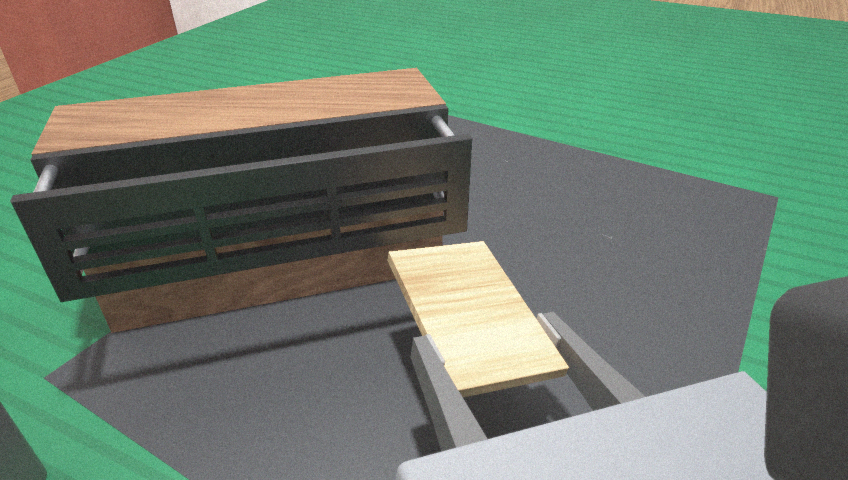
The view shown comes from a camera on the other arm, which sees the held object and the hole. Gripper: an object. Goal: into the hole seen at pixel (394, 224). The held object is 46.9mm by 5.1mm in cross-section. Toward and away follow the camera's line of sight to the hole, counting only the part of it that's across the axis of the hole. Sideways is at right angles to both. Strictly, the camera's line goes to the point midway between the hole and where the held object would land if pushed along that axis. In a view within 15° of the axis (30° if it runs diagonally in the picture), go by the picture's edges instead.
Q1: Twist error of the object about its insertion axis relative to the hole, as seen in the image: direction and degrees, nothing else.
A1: clockwise 7°
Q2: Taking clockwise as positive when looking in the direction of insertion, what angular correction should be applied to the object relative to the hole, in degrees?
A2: -7°
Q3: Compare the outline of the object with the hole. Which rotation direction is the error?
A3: Clockwise
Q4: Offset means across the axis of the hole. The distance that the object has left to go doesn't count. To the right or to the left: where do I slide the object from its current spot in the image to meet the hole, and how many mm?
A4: To the left, 11.6 mm
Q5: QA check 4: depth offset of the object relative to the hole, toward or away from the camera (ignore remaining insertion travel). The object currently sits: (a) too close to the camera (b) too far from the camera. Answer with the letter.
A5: b
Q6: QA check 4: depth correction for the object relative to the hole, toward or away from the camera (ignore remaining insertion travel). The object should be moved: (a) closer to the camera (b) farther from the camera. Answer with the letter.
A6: a
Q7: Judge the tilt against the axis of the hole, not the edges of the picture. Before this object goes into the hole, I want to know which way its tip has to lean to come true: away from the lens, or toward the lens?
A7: Away from the lens
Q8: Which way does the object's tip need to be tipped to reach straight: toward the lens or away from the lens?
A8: Away from the lens, by 4°.
